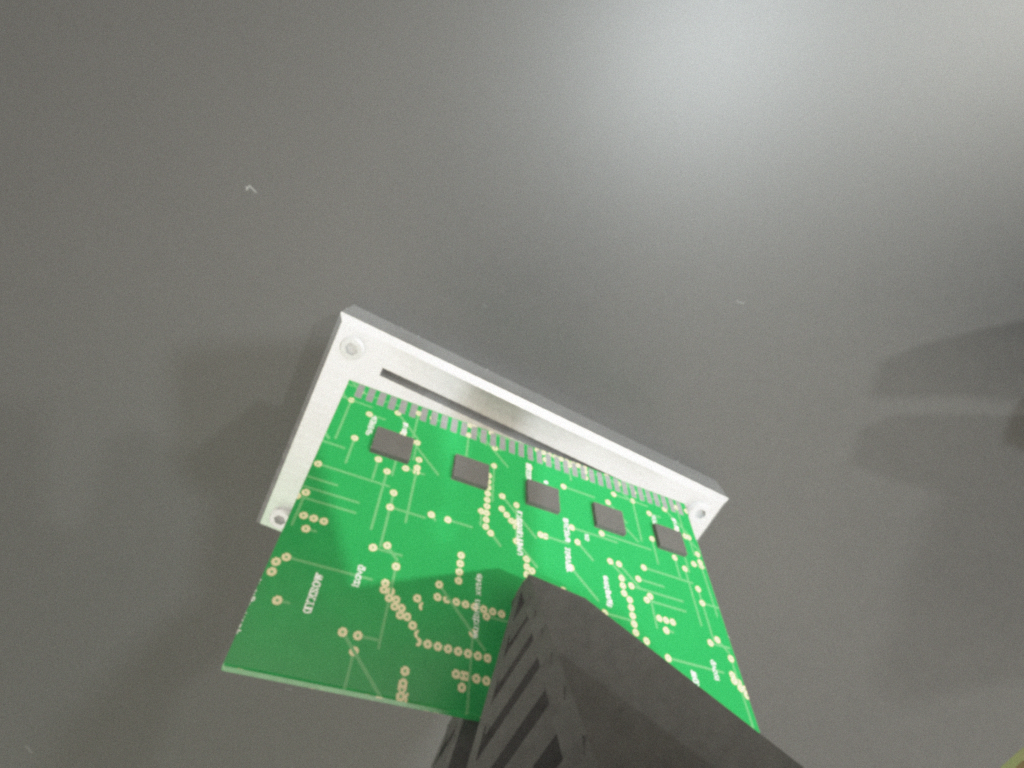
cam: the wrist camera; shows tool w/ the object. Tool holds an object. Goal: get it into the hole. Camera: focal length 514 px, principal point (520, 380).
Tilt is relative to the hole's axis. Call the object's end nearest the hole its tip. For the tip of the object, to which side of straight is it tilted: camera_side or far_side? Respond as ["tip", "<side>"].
["tip", "camera_side"]
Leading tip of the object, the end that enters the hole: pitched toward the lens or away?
Toward the lens
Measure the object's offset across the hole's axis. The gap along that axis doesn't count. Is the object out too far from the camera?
No
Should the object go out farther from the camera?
Yes
